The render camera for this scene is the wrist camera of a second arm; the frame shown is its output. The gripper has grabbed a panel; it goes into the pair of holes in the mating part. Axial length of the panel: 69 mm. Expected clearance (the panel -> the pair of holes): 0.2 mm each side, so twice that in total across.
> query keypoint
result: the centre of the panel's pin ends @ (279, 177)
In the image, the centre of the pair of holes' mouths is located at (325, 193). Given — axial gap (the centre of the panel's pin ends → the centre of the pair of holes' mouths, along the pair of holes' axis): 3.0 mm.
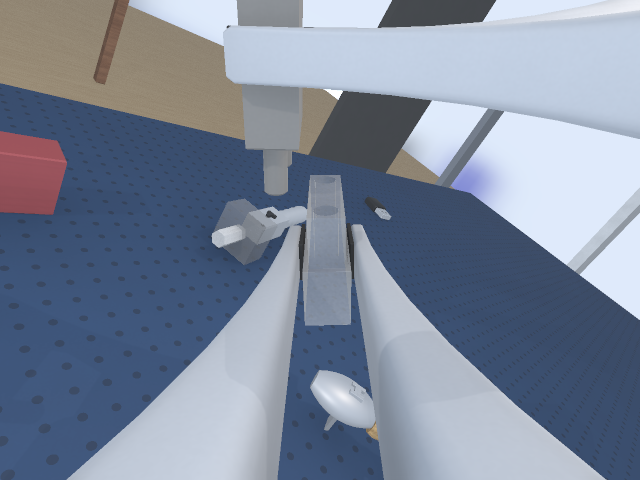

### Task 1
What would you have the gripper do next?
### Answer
Tilt the panel's rear end 2.6° left, pivoting on its leading end. Shift the panel 12.6 mm right and 6.1 mm towards the camera. Then guide it straight in.

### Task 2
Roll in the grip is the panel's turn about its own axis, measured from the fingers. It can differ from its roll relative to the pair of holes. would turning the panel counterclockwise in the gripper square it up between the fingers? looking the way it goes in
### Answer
no

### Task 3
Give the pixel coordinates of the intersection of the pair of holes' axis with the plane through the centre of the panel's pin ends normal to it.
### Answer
(325, 183)

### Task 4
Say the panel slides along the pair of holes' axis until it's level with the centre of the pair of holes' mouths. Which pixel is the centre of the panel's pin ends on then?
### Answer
(280, 187)
